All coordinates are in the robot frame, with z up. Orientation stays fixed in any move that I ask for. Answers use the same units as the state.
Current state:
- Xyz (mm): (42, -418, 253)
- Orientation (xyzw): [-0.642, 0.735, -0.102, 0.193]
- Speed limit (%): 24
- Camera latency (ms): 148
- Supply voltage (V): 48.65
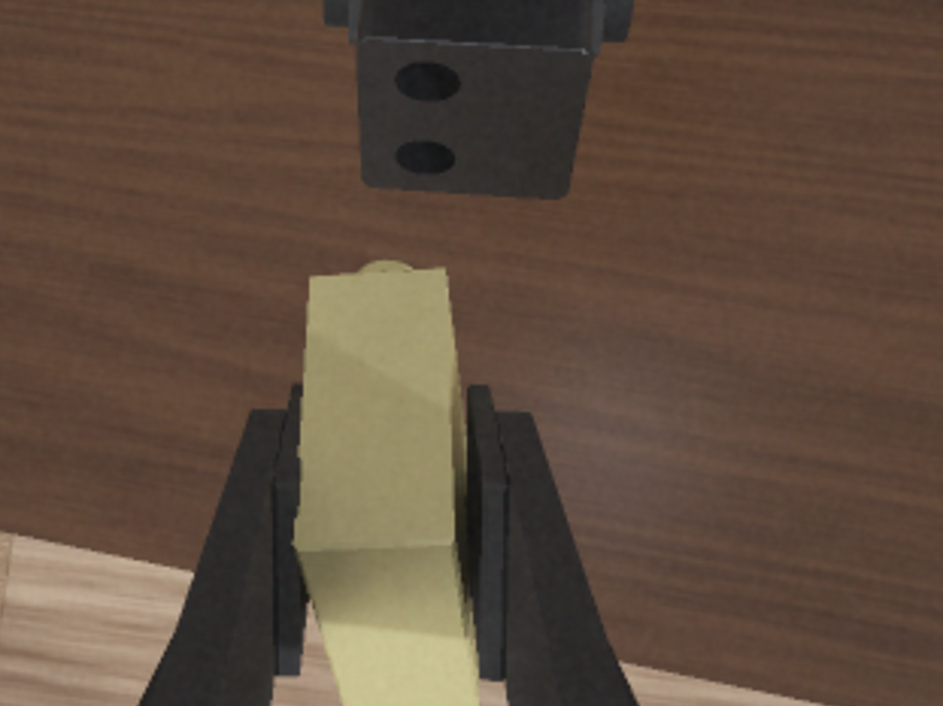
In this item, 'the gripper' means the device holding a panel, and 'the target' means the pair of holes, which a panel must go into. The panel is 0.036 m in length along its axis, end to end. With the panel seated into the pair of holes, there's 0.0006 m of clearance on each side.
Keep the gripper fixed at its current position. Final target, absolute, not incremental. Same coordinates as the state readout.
(42, -418, 253)
